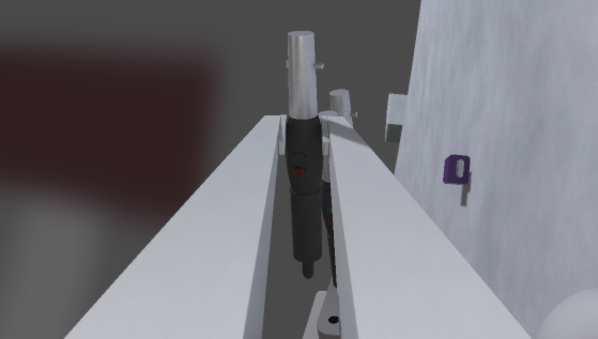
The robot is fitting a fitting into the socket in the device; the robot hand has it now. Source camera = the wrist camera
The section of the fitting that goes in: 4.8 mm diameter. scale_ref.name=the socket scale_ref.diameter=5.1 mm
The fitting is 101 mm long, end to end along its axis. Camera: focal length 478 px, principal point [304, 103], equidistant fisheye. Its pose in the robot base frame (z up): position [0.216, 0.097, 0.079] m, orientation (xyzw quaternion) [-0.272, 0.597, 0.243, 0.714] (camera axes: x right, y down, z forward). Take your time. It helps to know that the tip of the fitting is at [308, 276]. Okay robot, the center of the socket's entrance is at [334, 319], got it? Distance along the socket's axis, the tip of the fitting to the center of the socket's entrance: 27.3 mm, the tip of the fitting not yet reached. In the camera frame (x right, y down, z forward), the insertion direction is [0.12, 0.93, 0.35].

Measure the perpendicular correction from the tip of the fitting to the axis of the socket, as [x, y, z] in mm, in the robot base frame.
[1.3, -1.0, -8.1]

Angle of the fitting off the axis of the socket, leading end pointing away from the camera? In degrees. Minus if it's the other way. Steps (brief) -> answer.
Leading end at [308, 276]
50 mm back along its center line: [305, 171]
If it were straight, that would be at [292, 173]
The difference has a component of 0.8 px away from the camera
At about 1.3 px/mm, that's 0.8 / 1.3 = 0.6 mm
Its tail end leans asin(0.6 / 50) = 1° that way, so its leading end points toward the camera
Answer: -1

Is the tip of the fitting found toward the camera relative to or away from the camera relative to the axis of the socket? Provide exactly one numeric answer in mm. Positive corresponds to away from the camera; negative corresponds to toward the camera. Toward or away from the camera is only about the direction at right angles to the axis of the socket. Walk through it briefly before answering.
Leading end at [308, 276], socket at [334, 319]
Gap along the axis ≈ 27.3 mm
Pushed straight in, it lands at [315, 320]
Its miss has a component of 1.7 px away from the camera
Scale that way ≈ 1.56 px/mm
Offset = 1.7 / 1.56 = 1.1 mm
Answer: 1.1

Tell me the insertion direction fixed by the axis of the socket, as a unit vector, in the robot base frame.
[-0.35, 0.92, -0.16]

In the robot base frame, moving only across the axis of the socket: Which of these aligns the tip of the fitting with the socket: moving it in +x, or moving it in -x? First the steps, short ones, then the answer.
Move right ≈ 8.2 mm, along [0.28, -0.06, -0.96]
Move away from the camera ≈ -1.1 mm, along [0.89, 0.39, 0.23]
x: 8.2 × 0.28 + -1.1 × 0.89 = 1.3 mm
Answer: +x

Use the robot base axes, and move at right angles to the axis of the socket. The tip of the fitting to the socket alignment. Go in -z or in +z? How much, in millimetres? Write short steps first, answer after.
Move right ≈ 8.2 mm, along [0.28, -0.06, -0.96]
Move away from the camera ≈ -1.1 mm, along [0.89, 0.39, 0.23]
z: 8.2 × -0.96 + -1.1 × 0.23 = -8.1 mm
Answer: -z, 8.1 mm

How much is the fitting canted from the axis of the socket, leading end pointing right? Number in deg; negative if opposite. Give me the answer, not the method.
-5

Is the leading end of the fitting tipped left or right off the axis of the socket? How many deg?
Left, 5°

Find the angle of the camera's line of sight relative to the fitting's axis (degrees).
50°

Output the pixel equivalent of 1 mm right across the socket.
2.2

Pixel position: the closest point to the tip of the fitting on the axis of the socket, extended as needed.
[328, 275]
